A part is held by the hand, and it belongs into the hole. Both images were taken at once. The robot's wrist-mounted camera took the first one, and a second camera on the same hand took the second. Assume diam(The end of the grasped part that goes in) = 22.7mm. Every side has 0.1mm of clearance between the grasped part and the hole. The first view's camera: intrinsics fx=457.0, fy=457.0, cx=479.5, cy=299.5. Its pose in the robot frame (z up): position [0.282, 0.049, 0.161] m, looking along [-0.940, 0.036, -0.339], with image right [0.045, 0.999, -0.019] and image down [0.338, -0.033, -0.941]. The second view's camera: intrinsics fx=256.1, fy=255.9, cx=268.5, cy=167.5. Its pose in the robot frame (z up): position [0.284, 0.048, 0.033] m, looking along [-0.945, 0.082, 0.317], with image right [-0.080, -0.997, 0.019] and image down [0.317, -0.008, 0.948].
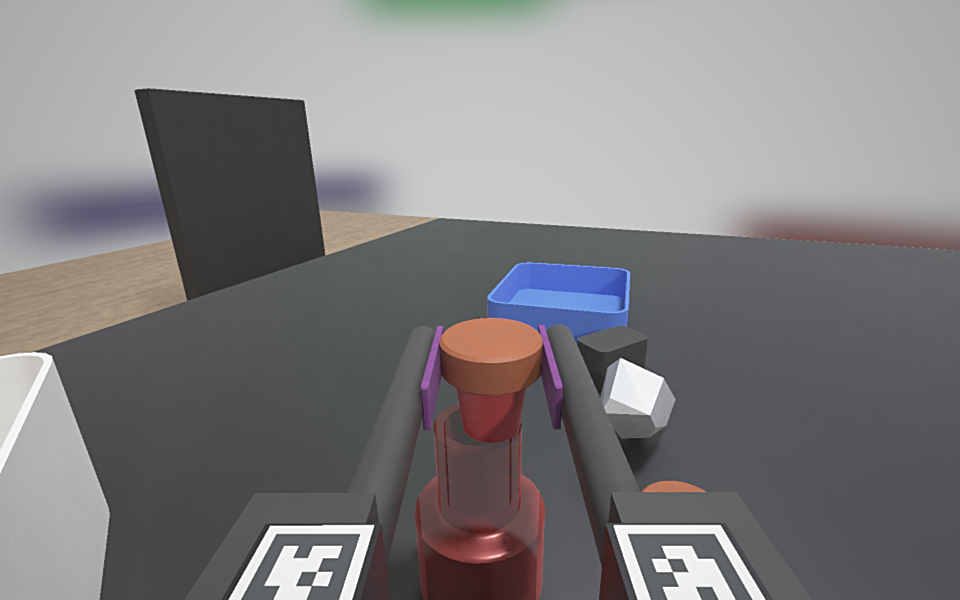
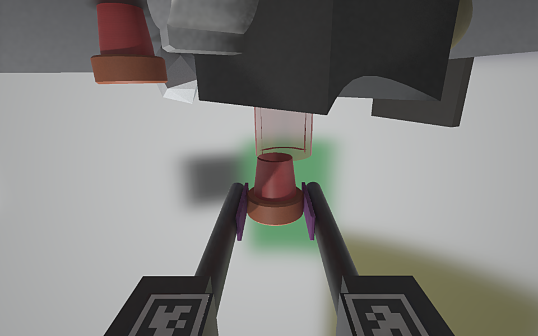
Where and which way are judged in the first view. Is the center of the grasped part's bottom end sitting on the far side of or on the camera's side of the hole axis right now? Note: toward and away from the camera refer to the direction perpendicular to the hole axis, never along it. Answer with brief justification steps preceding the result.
The first view: leading end at [491, 425], hole at [477, 424]
The second view: leading end at [274, 157], hole at [283, 153]
Let g be the gap along the axis, d the offset away from the first view's camera, and s the offset to the right in the first view
s ≈ 4.6 mm
In the first view it looks -0.5 mm out along the axis: 0.82 g + 0.57 d - 0.01 s = -0.5
In the second view it looks 1.9 mm out along the axis: 0.96 g - 0.26 d = 1.9
Solving: g = 1.3 mm, d = -2.6 mm
Final answer: Camera's side
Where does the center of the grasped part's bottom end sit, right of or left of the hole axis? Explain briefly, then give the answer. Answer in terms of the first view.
Leading end at [491, 425], hole at [477, 424]
Gap along the axis ≈ 1.3 mm
Pushed straight in, it lands at [491, 428]
Its miss has a component of 13.6 px right
Scale that way ≈ 2.99 px/mm
Offset = 13.6 / 2.99 = 4.5 mm
Final answer: Right
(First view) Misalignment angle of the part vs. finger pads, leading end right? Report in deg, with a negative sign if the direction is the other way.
0
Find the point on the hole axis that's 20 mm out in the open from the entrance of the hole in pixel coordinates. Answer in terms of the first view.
[476, 371]
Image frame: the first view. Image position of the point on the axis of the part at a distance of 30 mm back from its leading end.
[490, 342]
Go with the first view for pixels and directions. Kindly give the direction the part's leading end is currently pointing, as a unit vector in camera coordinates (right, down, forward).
[0.01, 0.94, 0.33]
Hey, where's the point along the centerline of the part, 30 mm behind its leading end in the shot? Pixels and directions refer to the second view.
[275, 208]
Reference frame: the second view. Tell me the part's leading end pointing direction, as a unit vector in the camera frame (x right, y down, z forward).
[-0.01, -0.95, -0.32]
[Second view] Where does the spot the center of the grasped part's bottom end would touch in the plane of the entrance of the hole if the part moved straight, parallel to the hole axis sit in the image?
[274, 154]
